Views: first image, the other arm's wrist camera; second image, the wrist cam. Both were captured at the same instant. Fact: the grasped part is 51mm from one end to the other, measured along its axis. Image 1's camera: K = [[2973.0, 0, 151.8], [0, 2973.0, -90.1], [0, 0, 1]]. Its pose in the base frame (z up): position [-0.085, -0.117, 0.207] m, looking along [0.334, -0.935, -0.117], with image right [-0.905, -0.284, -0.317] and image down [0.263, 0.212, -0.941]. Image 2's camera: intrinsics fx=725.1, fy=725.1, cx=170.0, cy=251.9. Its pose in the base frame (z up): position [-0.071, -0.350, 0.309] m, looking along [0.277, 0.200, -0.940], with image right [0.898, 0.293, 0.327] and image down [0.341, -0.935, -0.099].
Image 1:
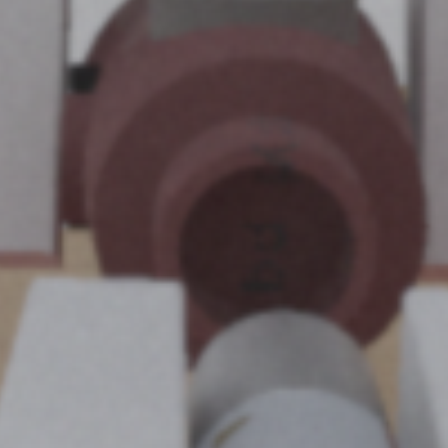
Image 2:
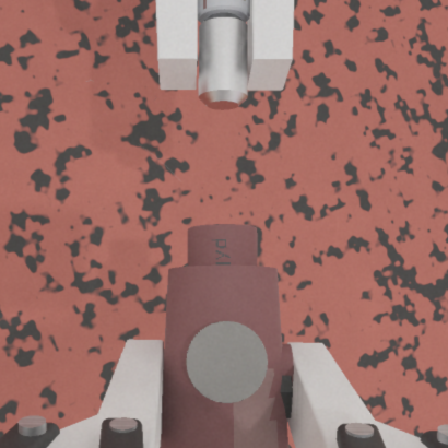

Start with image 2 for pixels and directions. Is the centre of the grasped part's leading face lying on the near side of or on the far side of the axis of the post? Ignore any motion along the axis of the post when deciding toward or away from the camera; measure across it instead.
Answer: Near side

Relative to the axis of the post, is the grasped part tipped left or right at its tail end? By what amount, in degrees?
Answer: Right, 0.6 degrees

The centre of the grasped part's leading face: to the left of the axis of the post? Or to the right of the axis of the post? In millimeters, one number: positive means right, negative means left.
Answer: -0.1
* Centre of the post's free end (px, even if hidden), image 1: (282, 397)
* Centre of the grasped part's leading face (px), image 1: (266, 252)
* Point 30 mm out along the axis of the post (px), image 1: (263, 281)
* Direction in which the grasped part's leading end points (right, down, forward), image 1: [0.01, 0.11, -0.99]
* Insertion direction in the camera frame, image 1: [0.00, 0.11, -0.99]
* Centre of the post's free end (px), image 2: (222, 105)
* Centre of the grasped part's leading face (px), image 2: (222, 228)
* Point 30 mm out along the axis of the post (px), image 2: (222, 232)
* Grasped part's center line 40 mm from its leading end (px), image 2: (223, 406)
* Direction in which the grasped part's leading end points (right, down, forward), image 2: [0.00, -1.00, 0.10]
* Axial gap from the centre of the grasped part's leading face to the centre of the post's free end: 29.4 mm
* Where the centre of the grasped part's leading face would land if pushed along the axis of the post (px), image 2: (222, 102)
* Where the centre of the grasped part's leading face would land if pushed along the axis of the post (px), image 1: (286, 360)
